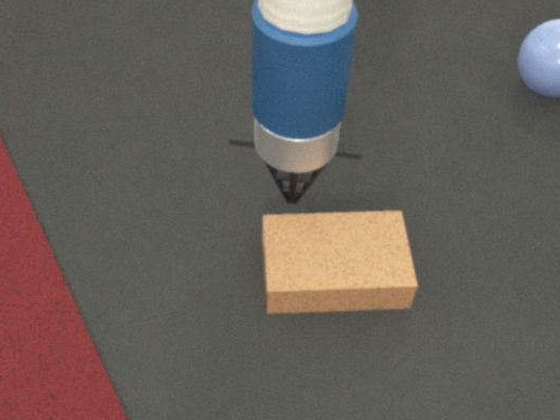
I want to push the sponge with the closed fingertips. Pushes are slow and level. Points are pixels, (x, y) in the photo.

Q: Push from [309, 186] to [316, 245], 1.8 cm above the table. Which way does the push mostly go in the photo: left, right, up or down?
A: down

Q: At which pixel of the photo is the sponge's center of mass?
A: [335, 261]

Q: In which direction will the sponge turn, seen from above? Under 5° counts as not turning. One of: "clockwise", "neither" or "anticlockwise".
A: anticlockwise
